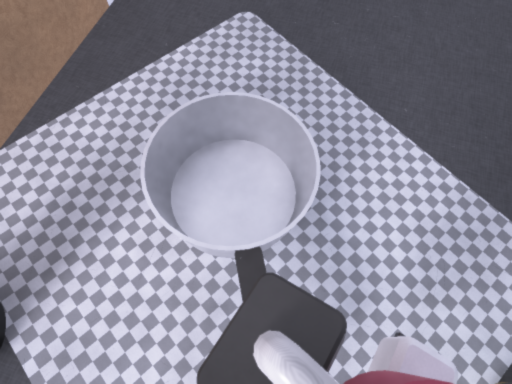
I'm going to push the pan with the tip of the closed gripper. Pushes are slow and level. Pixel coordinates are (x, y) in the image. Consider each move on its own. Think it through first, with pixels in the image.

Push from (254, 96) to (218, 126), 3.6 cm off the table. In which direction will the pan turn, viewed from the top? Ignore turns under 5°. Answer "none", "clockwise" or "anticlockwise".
Center of mass: (234, 189)
Looking along the push, its line passes 5.8 cm right of the center of mass.
Pushing on the right turns it counterclockwise.
Answer: anticlockwise

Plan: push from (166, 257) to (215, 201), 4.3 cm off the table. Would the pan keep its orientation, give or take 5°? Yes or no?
Center of mass: (234, 189)
The line of the push goes through the center of mass.
That leaves almost no lever to turn it.
Answer: Yes

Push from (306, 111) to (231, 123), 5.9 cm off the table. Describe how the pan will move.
Center of mass: (234, 189)
Looking along the push, its line passes 5.4 cm right of the center of mass.
Pushing on the right turns it counterclockwise.
Answer: It slides, and turns counterclockwise by about 30° (seen from above).
